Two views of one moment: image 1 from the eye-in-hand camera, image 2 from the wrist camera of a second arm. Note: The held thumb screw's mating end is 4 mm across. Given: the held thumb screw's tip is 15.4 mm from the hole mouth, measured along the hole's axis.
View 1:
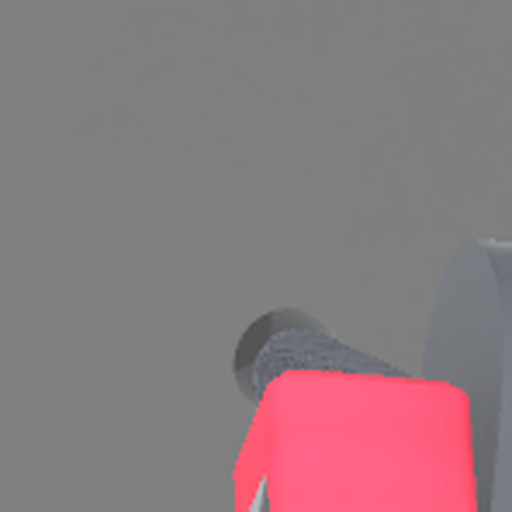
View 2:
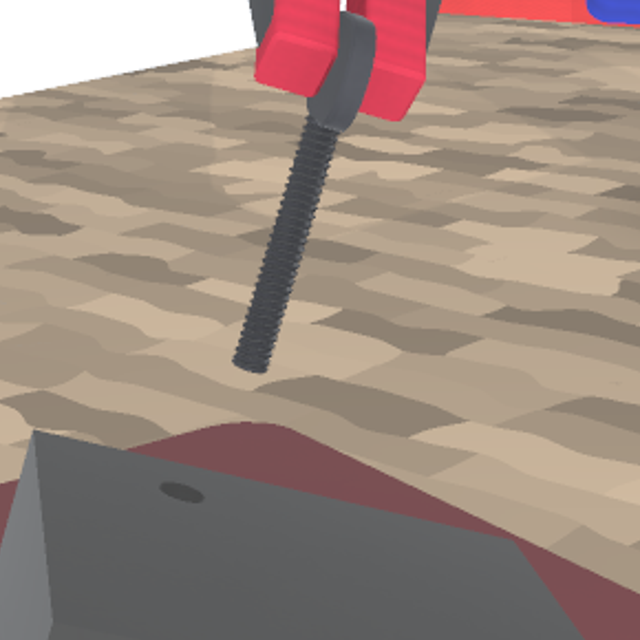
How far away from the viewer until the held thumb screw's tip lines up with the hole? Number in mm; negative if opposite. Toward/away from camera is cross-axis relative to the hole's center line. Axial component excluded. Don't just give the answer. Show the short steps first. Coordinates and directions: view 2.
View 2: tip at (249, 367), hole at (182, 492)
View 1: tip at (298, 374), hole at (289, 364)
Let g be the gap along the axis, d the offset away from view 2's camera, and s the offset to the right in view 2
s ≈ 2.9 mm
In view 2 it looks 14.4 mm out along the axis: 0.95 g + 0.33 d = 14.4
In view 1 it looks 0.2 mm across the axis (down is positive): 0.97 d + 0.24 s = 0.2
Solving: g = 15.3 mm, d = -0.5 mm
=> 0.5
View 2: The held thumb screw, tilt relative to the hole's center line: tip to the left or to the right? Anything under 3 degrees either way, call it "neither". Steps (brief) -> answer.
Tip at (249, 367)
30 mm back along its center line: (335, 84)
If it were straight, that would be at (337, 84)
The difference has a component of 1.3 px to the left
At about 10.19 px/mm, that's 1.3 / 10.19 = 0.1 mm
Its back end leans asin(0.1 / 30) = 0° that way
=> neither
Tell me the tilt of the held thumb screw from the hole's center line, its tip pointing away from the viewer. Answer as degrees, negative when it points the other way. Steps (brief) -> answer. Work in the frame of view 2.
If it were straight, the held thumb screw would be seen about 75° from end-on
It's seen about 75° from end-on
Its back end leans 75 - 75 = 0°
=> 0
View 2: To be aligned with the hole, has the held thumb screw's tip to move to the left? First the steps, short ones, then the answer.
Tip at (249, 367), hole at (182, 492)
Gap along the axis ≈ 15.4 mm
Pushed straight in, it lands at (207, 501)
Its miss has a component of 27.0 px to the right
Scale that way ≈ 9.47 px/mm
Offset = 27.0 / 9.47 = 2.9 mm
=> yes
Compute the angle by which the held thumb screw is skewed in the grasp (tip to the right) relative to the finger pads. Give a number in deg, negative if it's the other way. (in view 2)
0
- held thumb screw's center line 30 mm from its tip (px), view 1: (475, 472)
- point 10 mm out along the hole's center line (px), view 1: (332, 390)
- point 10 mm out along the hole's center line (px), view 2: (208, 405)
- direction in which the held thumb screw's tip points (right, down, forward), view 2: [-0.28, 0.91, 0.30]
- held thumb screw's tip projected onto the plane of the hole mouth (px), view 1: (234, 334)
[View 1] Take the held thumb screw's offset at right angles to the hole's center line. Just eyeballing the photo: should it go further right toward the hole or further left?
It should go further right.
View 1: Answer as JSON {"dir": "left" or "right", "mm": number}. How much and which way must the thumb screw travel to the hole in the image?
{"dir": "right", "mm": 2.5}
